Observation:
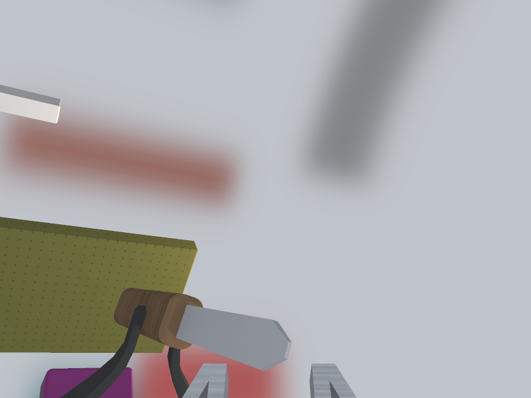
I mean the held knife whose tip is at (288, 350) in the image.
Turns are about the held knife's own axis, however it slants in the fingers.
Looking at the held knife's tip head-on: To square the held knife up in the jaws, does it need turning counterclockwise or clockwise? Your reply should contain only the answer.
Counterclockwise
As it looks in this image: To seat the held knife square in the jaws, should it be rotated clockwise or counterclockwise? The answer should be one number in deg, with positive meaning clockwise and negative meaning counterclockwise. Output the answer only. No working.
-14
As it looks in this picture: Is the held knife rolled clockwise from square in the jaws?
Yes
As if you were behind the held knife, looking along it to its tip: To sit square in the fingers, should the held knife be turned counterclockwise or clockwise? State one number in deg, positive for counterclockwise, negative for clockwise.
-14
